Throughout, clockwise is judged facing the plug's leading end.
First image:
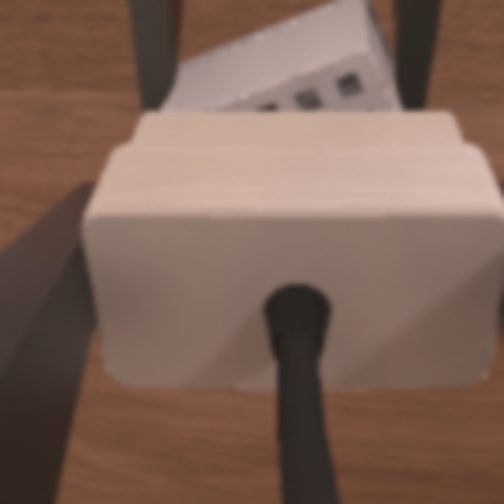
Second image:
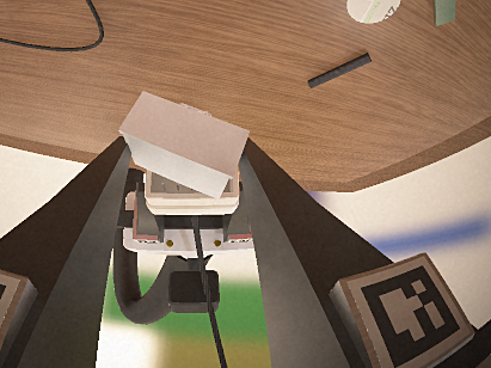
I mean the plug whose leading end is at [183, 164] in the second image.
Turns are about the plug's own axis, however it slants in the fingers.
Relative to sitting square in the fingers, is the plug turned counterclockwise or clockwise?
Counterclockwise
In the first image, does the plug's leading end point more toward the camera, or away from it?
Toward
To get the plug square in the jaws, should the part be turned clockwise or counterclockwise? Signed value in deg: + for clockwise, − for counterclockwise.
23
